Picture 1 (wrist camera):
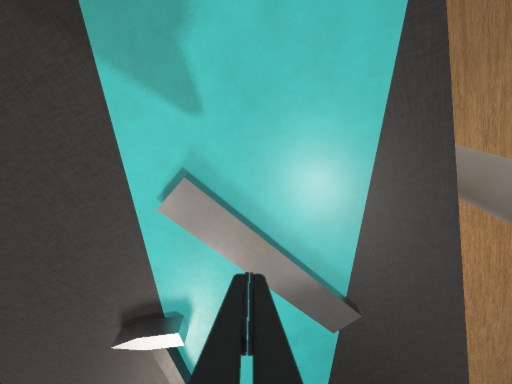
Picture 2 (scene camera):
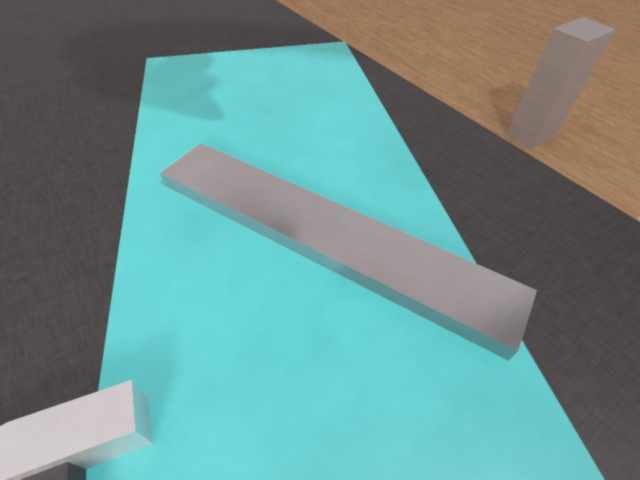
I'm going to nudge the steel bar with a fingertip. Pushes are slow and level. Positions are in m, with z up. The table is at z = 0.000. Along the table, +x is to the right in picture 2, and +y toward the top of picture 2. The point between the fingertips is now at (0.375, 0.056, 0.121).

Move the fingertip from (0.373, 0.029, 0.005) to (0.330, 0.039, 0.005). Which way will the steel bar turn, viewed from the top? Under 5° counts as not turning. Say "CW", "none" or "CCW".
none
